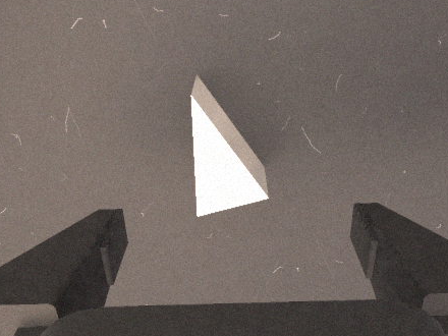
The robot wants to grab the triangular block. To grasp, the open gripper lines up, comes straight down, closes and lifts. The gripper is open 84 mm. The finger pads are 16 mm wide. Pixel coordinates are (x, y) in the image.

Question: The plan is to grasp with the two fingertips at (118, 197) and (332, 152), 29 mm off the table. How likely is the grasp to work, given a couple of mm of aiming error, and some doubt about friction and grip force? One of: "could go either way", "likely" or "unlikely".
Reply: unlikely
